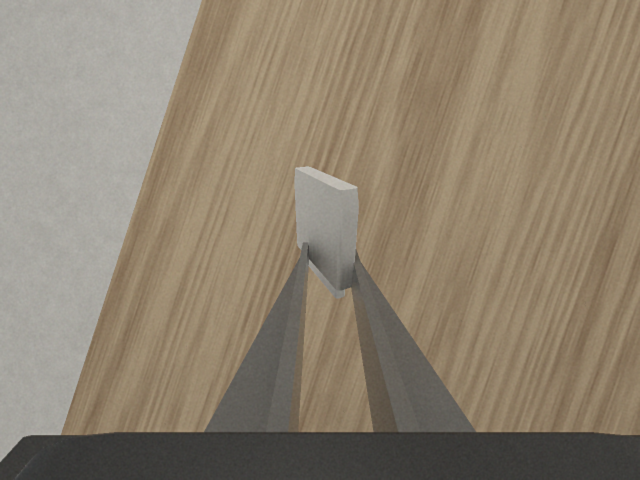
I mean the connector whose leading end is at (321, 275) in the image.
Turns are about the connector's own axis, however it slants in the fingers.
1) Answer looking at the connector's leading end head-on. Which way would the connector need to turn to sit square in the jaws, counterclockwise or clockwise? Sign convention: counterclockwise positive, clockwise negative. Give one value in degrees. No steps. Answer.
26

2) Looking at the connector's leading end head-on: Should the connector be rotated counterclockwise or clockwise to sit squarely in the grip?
counterclockwise

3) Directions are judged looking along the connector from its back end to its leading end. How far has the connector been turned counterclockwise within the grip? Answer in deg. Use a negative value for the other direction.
26

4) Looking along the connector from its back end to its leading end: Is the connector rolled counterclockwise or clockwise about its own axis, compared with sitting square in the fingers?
counterclockwise
